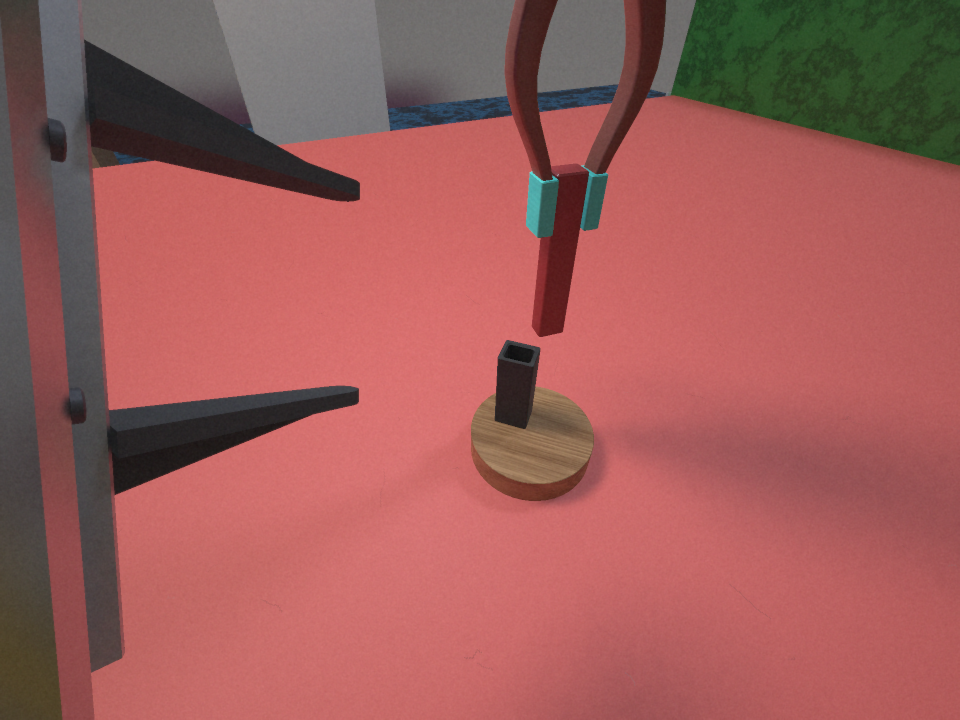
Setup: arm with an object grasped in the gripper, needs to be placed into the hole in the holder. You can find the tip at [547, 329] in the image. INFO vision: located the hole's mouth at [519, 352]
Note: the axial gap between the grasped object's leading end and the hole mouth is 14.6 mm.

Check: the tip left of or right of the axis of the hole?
Right
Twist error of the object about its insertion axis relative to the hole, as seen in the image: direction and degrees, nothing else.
counterclockwise 38°
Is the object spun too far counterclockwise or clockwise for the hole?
Counterclockwise
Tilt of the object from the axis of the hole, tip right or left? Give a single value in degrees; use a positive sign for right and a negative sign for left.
1
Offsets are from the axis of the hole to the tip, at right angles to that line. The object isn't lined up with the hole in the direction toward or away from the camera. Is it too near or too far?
Too far
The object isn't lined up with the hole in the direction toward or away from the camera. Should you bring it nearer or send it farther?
Nearer
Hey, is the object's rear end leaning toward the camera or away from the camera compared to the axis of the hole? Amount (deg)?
0°
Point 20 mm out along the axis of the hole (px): [522, 325]
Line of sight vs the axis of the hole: 49°
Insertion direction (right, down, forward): [-0.01, 0.74, 0.67]
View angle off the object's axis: 52°
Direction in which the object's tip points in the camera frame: [0.00, 0.74, 0.67]
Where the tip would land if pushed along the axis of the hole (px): [544, 348]
